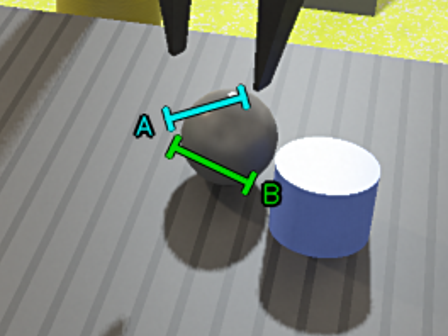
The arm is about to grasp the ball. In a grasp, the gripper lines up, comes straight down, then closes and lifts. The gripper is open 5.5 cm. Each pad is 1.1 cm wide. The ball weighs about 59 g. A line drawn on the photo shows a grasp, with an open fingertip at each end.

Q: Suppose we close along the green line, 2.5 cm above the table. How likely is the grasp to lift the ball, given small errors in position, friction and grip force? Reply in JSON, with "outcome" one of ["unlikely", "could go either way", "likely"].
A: {"outcome": "unlikely"}
